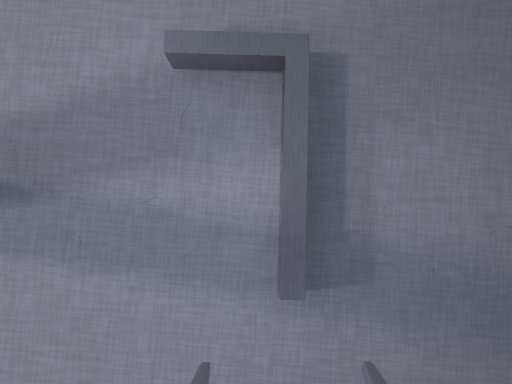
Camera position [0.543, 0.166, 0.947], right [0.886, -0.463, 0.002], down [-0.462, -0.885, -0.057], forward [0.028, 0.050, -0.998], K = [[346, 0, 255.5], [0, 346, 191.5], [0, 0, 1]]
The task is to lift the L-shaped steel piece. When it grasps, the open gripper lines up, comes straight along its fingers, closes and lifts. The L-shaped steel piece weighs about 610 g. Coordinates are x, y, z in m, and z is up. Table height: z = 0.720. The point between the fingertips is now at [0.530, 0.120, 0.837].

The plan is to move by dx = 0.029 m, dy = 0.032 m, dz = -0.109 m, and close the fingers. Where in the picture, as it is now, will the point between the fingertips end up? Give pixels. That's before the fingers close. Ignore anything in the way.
[288, 220]

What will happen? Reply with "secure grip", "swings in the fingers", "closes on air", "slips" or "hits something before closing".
swings in the fingers

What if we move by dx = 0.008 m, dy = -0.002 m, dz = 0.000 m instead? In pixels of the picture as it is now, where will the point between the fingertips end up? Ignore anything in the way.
[314, 360]

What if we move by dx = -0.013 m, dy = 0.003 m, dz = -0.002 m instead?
[245, 373]
